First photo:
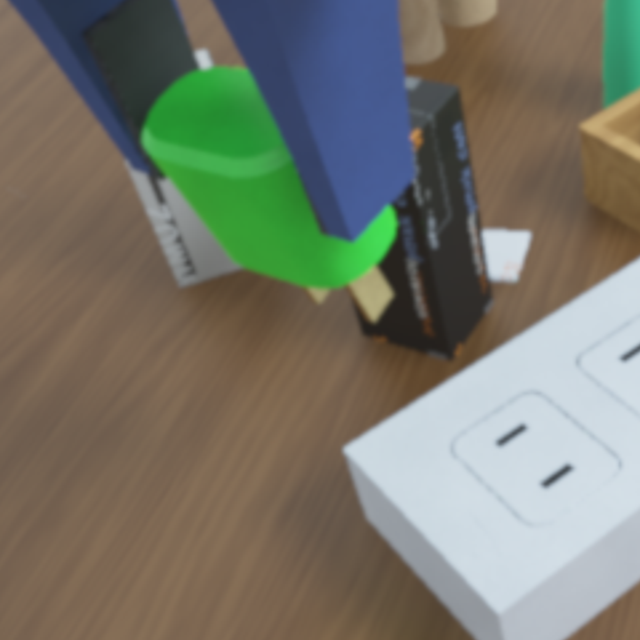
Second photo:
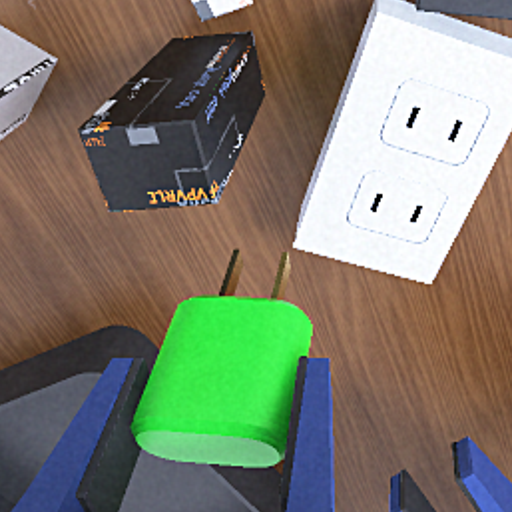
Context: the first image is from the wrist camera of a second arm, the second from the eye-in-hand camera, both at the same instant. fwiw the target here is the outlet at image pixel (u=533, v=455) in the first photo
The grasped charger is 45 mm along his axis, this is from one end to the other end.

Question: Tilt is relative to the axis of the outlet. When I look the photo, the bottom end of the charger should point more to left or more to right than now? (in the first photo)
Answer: left
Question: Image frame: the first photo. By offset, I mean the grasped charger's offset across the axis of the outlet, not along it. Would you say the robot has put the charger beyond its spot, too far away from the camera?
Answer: Yes
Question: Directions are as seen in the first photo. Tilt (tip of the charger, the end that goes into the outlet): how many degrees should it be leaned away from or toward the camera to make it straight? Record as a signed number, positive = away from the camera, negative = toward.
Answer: -6°
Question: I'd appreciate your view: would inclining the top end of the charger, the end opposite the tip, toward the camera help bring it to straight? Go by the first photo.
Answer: No
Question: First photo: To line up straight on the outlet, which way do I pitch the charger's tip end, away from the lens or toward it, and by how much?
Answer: Toward the lens, 6°
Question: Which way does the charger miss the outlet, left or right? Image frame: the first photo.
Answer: left
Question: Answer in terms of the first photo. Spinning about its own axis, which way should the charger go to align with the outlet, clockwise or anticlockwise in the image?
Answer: It should go clockwise.
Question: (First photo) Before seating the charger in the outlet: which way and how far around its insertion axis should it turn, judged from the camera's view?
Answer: clockwise 20°
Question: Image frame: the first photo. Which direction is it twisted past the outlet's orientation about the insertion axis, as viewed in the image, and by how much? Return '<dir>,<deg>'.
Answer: counterclockwise,20
